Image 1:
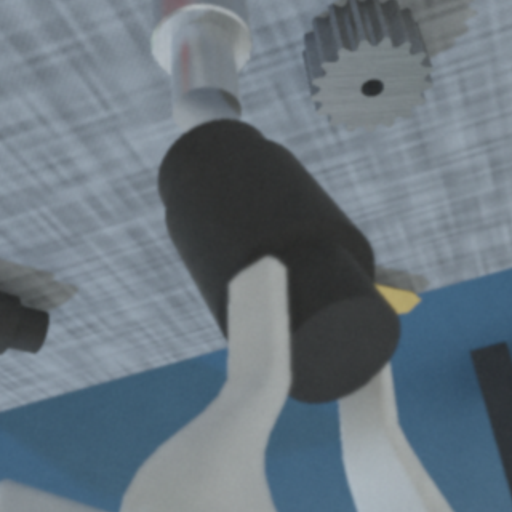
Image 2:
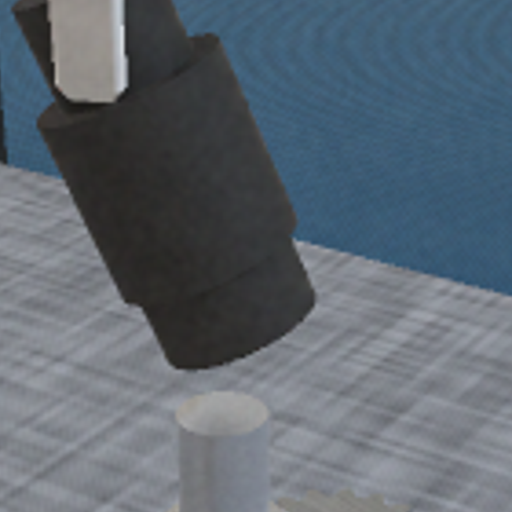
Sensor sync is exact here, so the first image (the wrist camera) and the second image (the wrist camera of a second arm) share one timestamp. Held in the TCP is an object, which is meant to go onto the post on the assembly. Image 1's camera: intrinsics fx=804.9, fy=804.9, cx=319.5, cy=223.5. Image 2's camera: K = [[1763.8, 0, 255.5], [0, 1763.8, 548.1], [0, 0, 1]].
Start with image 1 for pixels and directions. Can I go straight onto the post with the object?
No. Swing the object's rear end 17° to the left and 16° away from the viewer, pivoting on its leading end. Move the object 0.8 mm to the left and 4.4 mm toward the viewer. Then slide it straight on.
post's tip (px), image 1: x=207, y=112
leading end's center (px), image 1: x=216, y=173
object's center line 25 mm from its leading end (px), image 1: x=265, y=243
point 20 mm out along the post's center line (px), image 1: x=213, y=187
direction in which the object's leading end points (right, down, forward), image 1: [-0.43, -0.53, 0.73]
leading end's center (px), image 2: x=241, y=328
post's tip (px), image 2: x=222, y=413
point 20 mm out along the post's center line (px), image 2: x=219, y=290
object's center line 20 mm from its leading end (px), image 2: x=185, y=206
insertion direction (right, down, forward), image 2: [0.01, 0.83, 0.55]
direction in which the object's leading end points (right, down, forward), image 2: [0.40, 0.81, 0.44]
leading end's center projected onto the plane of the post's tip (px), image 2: x=243, y=402
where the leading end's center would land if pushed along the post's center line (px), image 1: x=212, y=128

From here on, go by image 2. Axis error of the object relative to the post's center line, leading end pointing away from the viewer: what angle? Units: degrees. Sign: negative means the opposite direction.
-6

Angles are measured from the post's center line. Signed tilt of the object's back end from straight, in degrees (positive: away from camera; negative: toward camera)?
+6°
